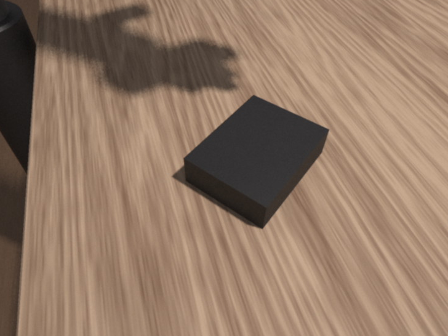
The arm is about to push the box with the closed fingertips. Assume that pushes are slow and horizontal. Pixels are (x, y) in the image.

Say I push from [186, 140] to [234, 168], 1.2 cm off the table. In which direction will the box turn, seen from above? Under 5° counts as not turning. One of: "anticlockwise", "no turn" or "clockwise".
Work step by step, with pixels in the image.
In the image, it goes mostly right.
The center of mass is at [257, 155].
The push's line passes below the center of mass.
Pushing right, below the center of mass, turns it counterclockwise.
Answer: anticlockwise
